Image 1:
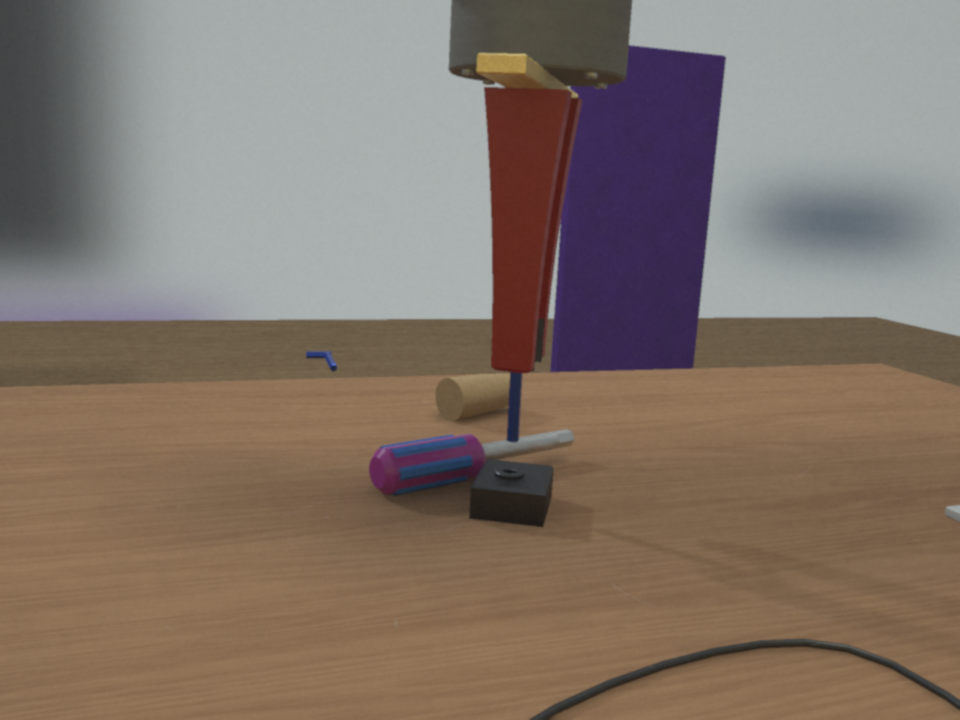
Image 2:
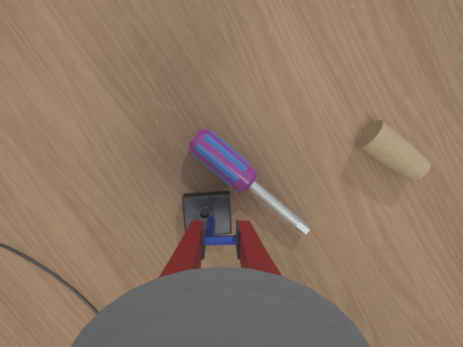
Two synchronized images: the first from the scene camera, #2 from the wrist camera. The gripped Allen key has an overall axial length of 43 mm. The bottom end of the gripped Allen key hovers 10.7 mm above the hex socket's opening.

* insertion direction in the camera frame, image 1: [-0.05, 0.98, 0.21]

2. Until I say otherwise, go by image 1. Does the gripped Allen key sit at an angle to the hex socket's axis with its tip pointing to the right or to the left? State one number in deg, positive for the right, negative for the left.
1
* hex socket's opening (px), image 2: (204, 214)
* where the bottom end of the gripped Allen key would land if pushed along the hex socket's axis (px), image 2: (211, 214)
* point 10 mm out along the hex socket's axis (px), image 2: (203, 219)
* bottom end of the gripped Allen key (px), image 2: (211, 218)
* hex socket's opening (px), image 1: (509, 470)
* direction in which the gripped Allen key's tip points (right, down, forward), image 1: [-0.04, 0.98, 0.20]
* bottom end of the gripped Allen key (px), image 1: (512, 441)

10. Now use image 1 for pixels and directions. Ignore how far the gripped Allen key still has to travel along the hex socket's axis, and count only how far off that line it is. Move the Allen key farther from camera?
No

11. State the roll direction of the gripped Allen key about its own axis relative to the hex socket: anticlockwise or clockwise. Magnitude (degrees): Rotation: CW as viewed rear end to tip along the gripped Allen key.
Hard to tell from this view: probably between 25° clockwise and 7° anticlockwise. I'd look again from closer, or from another side.
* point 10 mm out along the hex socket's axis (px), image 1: (511, 446)
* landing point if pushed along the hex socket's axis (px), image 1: (511, 466)
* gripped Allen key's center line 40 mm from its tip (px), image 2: (209, 240)

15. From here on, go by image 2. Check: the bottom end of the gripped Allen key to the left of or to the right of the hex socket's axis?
right

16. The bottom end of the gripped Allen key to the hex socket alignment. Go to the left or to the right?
left

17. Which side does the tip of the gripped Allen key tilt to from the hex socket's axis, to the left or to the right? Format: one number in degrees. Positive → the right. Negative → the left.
0
